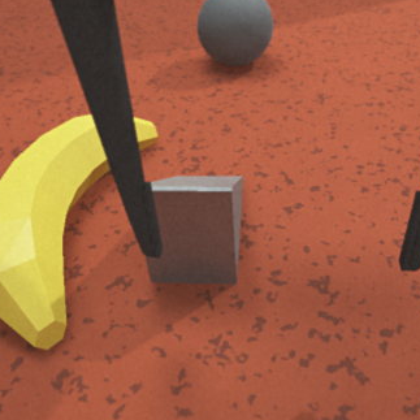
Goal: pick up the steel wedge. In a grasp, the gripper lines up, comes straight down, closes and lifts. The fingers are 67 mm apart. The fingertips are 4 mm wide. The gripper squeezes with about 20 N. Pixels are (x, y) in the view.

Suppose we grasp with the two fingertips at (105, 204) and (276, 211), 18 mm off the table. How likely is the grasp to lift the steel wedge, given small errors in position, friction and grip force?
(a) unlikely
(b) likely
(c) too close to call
b
